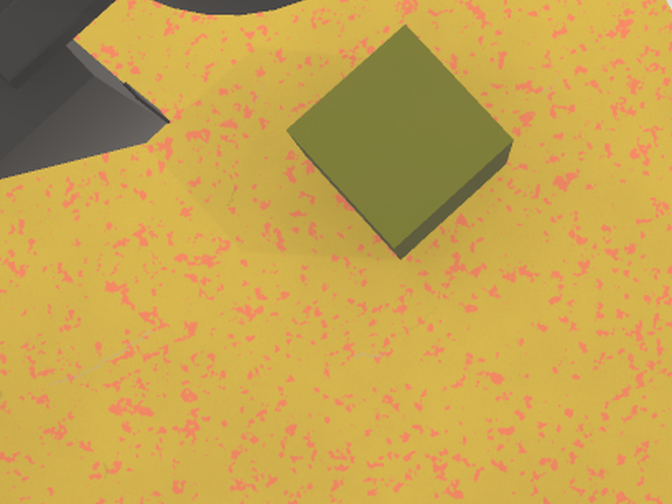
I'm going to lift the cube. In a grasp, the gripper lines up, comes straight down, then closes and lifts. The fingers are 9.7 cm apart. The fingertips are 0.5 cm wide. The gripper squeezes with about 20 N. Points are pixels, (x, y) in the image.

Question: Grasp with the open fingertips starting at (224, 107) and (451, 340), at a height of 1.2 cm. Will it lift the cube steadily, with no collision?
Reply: No.
